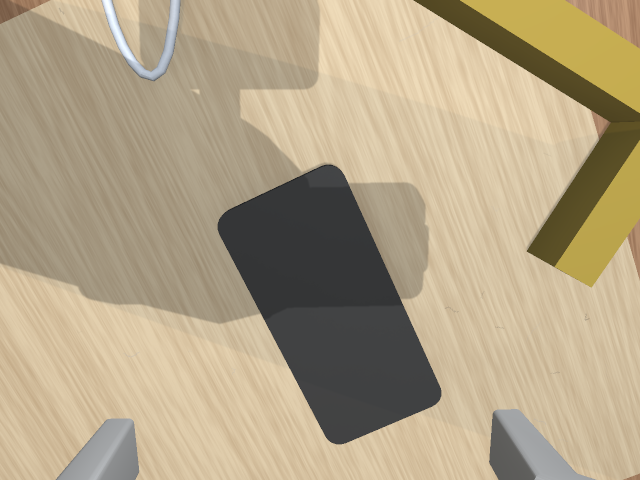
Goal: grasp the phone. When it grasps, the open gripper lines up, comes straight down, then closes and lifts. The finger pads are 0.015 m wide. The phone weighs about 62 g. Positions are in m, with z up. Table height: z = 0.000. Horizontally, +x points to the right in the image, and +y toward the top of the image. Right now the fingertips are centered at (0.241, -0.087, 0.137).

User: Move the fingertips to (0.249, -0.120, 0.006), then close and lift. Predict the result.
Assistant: A finger hits the phone on the way in.
